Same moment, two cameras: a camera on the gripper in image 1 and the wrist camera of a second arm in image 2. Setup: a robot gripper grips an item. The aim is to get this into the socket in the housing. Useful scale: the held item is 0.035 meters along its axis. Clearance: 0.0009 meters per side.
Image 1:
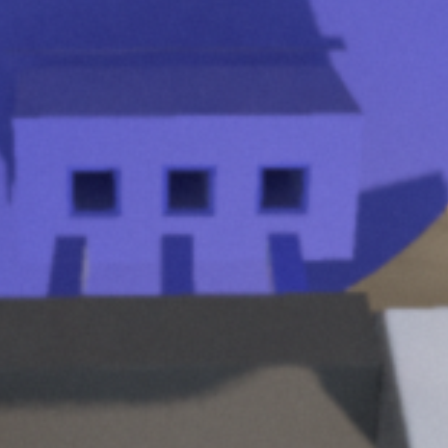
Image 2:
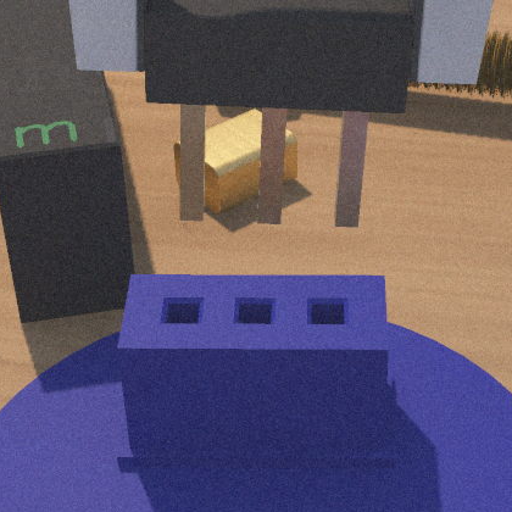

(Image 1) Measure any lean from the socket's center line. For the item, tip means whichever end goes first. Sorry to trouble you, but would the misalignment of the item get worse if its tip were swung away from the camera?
No

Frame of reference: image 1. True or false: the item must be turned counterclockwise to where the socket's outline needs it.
False

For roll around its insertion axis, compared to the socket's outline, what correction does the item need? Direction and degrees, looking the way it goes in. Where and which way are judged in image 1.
Clockwise 1.6°

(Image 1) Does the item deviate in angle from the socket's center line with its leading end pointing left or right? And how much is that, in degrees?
right, 4.5°

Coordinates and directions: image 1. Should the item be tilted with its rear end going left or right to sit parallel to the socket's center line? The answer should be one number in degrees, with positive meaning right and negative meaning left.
+4.5

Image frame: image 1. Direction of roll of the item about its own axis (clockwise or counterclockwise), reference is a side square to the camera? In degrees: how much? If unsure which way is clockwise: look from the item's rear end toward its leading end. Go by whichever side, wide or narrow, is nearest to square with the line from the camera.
counterclockwise, 0.2°
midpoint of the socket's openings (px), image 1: (188,191)
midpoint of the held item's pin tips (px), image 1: (177,248)
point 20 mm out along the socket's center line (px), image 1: (202,252)
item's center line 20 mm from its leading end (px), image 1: (178,340)
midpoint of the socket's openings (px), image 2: (254,310)
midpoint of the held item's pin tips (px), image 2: (269,218)
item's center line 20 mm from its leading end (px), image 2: (275,100)
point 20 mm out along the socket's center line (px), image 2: (251,210)
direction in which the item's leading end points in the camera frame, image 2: [-0.04, 0.82, 0.58]
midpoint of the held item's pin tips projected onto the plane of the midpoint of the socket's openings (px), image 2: (271,310)
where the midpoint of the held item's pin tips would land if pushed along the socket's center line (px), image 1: (167,191)

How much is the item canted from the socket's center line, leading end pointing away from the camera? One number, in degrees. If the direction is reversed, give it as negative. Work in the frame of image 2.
-5.0

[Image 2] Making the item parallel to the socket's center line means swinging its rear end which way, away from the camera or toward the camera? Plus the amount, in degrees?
toward, 5.0°
